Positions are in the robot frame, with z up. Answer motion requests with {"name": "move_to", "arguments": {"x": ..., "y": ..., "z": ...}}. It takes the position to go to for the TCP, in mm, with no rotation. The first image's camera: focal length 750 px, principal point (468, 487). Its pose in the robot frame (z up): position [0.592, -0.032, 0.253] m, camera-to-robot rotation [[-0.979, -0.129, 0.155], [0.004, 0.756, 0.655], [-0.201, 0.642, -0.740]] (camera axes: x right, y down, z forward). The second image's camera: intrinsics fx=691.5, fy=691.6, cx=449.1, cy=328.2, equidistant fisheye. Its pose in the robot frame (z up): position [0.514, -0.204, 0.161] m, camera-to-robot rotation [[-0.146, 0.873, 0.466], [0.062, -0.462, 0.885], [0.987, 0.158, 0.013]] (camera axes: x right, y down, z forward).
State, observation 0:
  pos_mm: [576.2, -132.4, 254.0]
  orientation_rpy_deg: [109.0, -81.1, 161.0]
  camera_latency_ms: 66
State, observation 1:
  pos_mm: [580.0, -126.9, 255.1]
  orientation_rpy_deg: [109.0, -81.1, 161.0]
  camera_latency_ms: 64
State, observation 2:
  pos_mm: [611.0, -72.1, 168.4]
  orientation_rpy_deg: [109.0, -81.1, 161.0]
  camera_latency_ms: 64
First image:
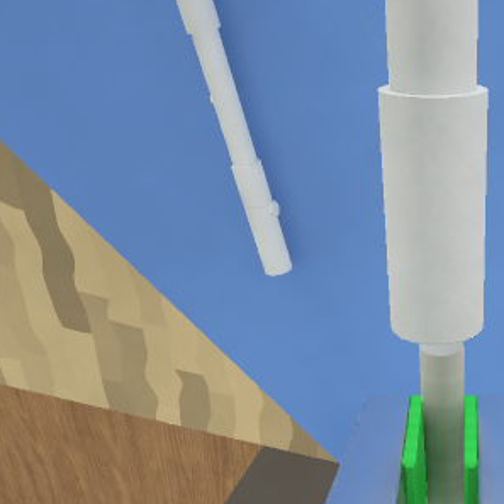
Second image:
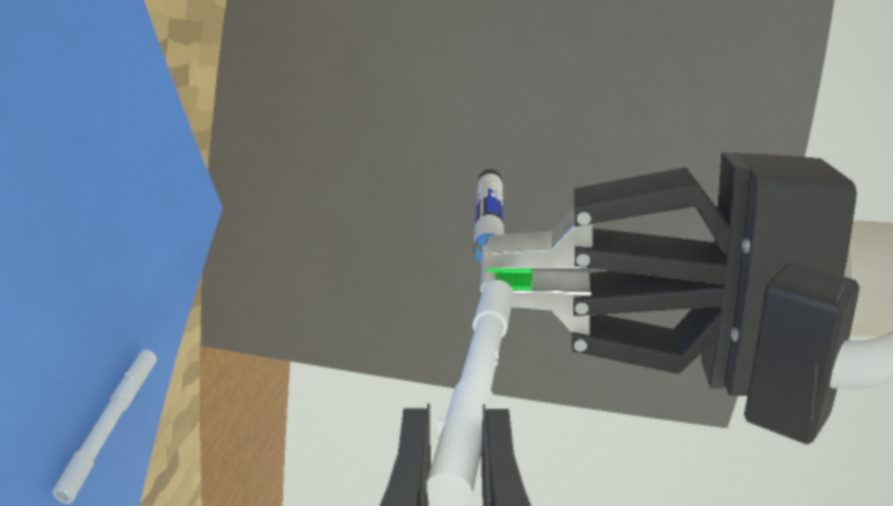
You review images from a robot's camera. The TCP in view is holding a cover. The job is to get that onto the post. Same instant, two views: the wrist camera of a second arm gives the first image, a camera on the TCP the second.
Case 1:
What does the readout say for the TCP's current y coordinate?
-72.1
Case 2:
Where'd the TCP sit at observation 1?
[580.0, -126.9, 255.1]
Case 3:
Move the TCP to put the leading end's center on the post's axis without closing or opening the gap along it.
{"name": "move_to", "arguments": {"x": 611.4, "y": -72.1, "z": 165.1}}
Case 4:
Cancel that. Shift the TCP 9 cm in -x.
{"name": "move_to", "arguments": {"x": 521.0, "y": -72.1, "z": 168.4}}
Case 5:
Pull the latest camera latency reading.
64 ms
